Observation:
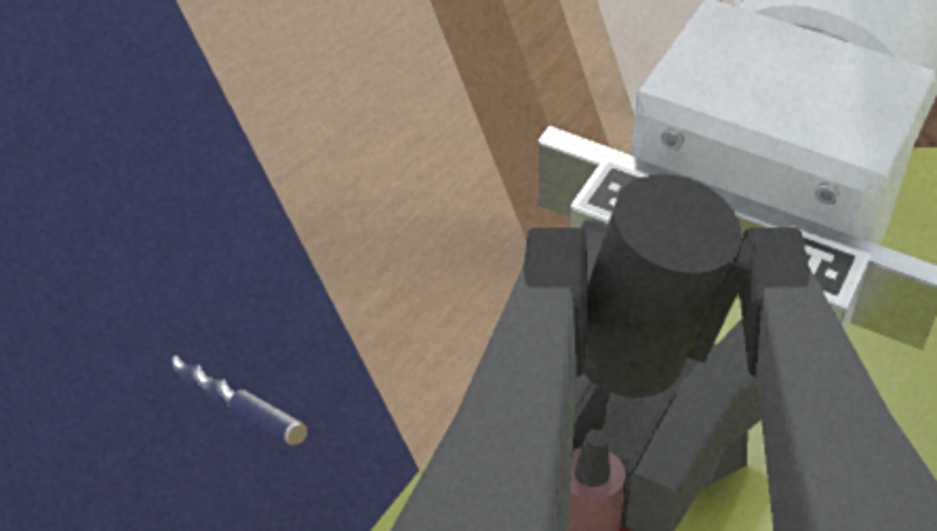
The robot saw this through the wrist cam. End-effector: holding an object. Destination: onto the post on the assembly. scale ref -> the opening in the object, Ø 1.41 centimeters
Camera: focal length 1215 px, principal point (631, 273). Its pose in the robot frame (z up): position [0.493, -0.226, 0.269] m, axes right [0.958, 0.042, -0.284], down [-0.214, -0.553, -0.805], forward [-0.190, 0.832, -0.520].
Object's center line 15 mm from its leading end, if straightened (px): (638, 277)
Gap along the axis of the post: 28 mm
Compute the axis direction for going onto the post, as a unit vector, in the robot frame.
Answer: [-0.39, 0.13, -0.91]
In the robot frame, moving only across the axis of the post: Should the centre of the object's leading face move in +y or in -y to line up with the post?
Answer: +y
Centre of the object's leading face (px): (627, 350)
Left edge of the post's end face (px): (586, 436)
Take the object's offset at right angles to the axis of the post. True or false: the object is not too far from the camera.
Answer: True
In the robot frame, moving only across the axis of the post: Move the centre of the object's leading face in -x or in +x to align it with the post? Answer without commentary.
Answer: -x
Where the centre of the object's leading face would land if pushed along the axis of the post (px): (608, 465)
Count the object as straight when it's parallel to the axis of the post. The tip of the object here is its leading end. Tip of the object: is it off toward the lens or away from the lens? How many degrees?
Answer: Away from the lens, 6°
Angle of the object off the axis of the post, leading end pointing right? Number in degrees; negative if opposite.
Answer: -8
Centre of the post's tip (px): (597, 438)
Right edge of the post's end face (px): (608, 439)
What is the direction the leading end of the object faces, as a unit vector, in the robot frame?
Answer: [-0.51, 0.25, -0.83]
